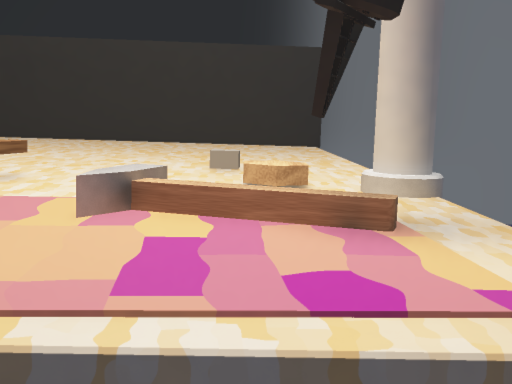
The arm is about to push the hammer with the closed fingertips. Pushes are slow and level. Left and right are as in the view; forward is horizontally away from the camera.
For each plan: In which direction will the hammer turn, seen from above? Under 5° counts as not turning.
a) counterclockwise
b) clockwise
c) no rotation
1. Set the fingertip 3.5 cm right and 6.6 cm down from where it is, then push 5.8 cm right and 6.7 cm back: c
